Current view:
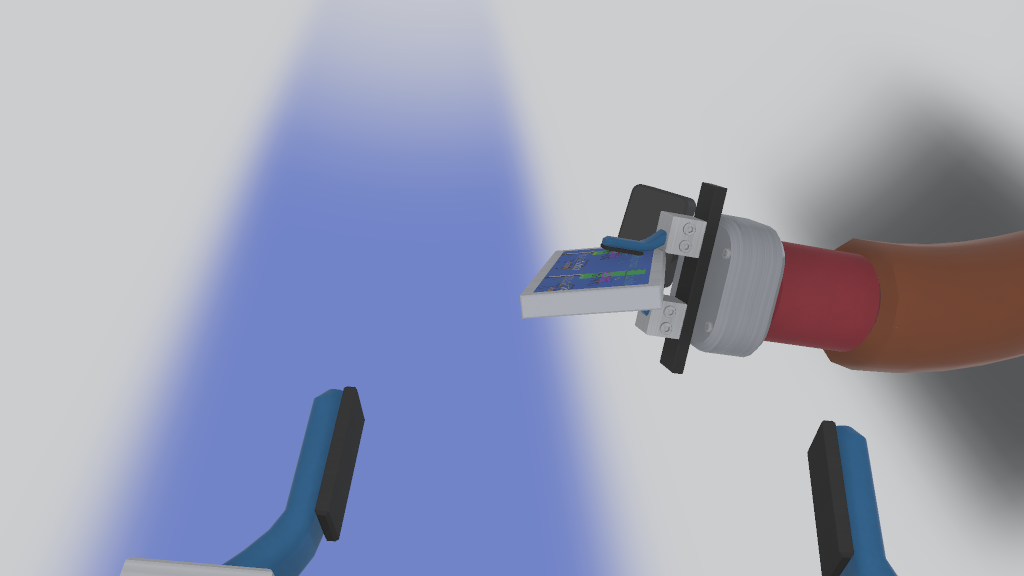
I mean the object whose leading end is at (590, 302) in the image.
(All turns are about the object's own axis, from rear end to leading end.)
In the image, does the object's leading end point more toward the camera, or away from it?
Toward

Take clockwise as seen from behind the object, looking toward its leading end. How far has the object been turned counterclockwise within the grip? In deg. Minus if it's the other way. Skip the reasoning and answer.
-17
